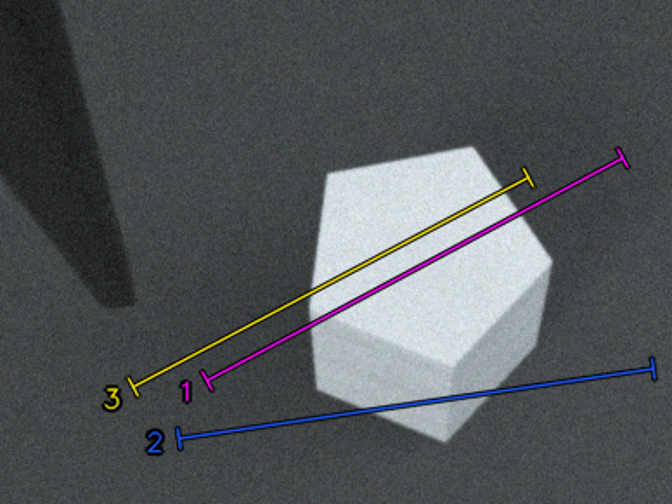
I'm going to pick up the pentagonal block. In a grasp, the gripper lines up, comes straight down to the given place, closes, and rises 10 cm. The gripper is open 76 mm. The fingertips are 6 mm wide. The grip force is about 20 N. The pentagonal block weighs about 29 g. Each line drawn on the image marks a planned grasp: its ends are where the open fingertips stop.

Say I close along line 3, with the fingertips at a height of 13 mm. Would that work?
Yes
